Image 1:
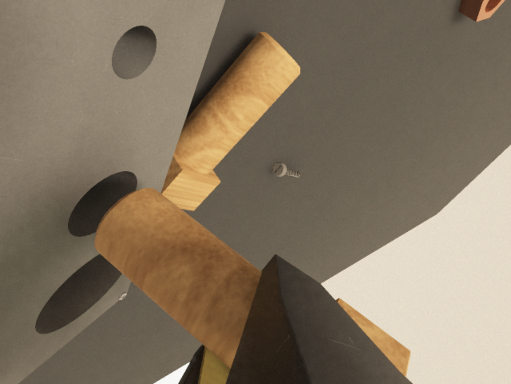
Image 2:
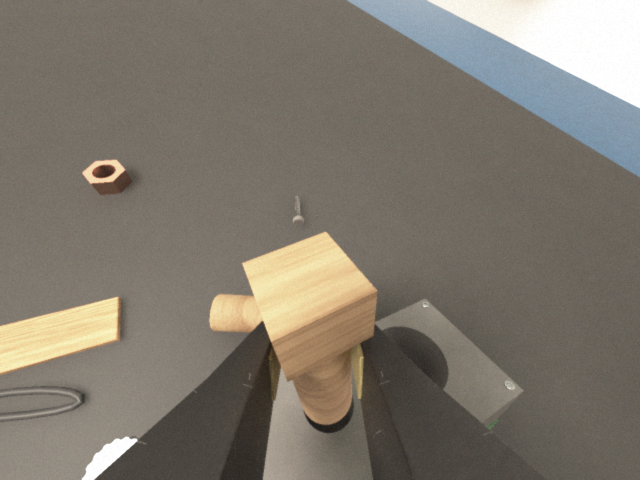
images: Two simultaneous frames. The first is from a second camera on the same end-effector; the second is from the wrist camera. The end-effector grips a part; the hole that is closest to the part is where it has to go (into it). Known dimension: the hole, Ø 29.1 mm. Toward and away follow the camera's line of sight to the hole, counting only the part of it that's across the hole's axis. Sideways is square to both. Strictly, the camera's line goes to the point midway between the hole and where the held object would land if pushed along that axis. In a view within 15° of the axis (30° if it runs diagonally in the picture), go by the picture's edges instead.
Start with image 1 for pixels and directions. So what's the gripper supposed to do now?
Tilt the part's rear end 5 degrees farther from the camera, pivoting on its leading end. Move the part 0.1 cm down in the image. Then slide it straight in.
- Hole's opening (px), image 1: [105, 204]
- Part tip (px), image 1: [125, 217]
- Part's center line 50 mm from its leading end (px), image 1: [236, 309]
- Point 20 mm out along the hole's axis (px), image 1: [146, 239]
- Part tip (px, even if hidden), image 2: [326, 395]
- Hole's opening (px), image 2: [328, 402]
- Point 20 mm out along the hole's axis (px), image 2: [327, 386]
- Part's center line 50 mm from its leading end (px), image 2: [318, 351]
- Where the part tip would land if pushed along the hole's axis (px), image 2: [326, 402]
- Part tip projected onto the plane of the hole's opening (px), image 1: [107, 201]
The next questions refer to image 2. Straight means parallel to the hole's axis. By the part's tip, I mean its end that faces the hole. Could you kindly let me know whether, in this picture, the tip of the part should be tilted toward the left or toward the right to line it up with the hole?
The tip should be tilted toward the left.
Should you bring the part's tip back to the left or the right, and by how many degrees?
The left, 3°
